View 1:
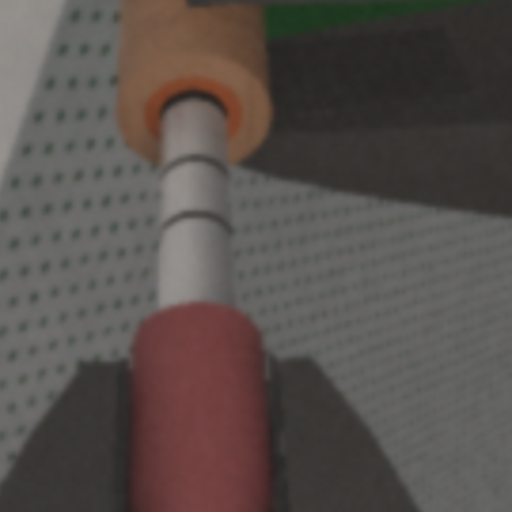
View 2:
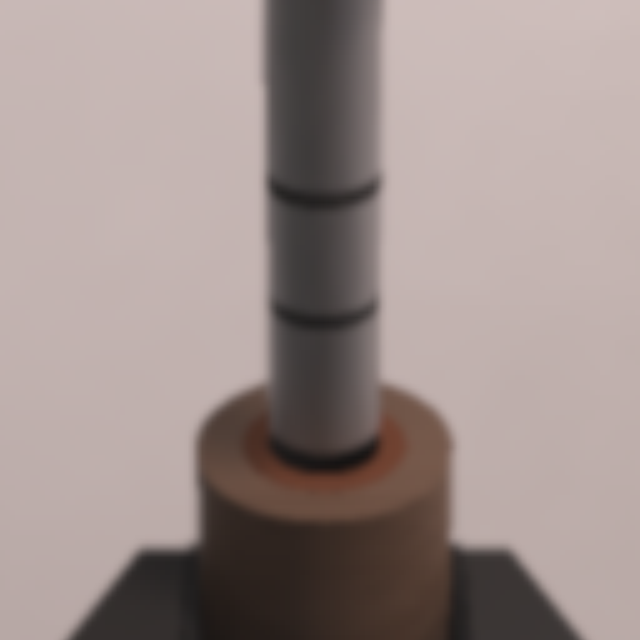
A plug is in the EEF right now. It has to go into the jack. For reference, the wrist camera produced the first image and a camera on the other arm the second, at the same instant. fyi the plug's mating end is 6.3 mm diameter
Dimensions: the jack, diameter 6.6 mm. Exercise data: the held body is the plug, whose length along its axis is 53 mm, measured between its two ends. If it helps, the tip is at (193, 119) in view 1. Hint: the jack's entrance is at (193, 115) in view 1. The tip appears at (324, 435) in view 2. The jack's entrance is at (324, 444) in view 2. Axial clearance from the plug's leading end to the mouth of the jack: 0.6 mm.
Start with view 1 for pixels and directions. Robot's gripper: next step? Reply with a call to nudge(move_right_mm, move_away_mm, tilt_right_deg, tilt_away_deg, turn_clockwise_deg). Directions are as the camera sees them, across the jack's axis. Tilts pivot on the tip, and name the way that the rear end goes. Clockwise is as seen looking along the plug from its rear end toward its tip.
nudge(0.0, 0.0, 0, 0, 0)
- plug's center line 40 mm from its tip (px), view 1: (199, 442)
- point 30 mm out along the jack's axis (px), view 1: (197, 342)
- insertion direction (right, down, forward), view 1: [-0.01, -0.62, 0.78]
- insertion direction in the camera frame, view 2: [0.00, 0.88, 0.47]
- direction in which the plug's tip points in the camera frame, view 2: [0.00, 0.88, 0.47]
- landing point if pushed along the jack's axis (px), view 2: (324, 444)
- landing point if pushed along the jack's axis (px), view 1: (193, 115)
